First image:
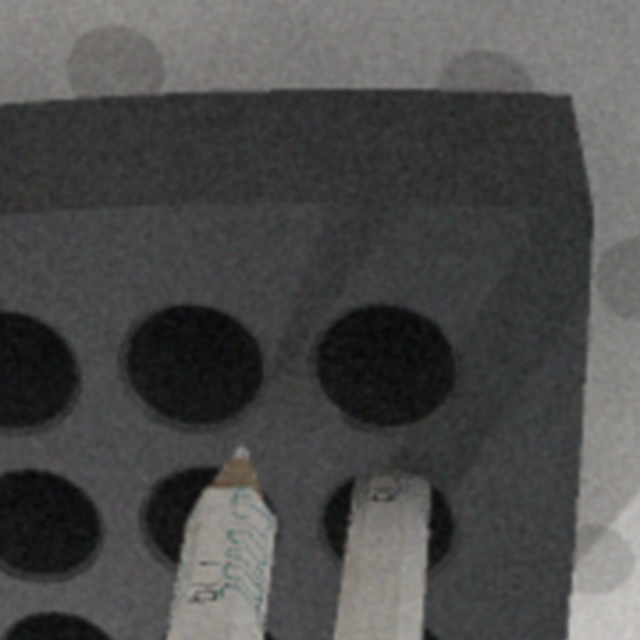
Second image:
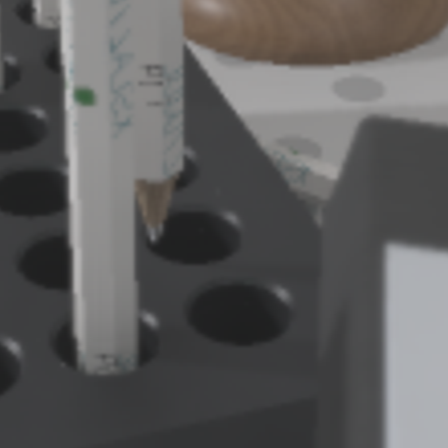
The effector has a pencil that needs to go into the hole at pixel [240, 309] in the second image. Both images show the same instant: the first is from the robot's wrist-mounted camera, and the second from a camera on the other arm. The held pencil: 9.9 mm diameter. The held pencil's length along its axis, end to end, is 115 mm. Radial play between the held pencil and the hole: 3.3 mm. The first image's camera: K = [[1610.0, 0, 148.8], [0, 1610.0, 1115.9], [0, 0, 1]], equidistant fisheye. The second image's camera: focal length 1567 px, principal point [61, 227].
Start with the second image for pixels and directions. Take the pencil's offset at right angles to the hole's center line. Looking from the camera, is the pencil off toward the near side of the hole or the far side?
Far side

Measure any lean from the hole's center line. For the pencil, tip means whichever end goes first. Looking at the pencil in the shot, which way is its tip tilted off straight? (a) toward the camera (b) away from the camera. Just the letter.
b

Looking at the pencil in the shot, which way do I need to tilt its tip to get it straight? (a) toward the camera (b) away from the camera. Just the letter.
a

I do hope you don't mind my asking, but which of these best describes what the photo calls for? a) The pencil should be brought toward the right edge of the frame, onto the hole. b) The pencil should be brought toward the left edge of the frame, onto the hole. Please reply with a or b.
a

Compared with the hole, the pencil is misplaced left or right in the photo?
Left
